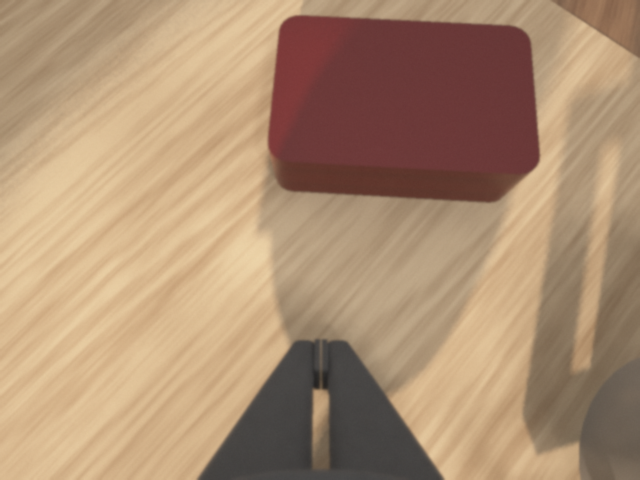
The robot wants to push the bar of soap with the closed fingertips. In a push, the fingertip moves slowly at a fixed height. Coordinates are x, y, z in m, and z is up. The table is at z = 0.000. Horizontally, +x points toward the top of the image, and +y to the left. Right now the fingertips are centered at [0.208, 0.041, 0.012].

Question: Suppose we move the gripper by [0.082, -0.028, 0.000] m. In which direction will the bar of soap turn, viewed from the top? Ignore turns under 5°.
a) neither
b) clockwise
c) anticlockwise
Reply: a

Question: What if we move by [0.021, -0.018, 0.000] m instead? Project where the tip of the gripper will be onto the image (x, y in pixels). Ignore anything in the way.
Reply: [373, 285]

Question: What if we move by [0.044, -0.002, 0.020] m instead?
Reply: [326, 205]
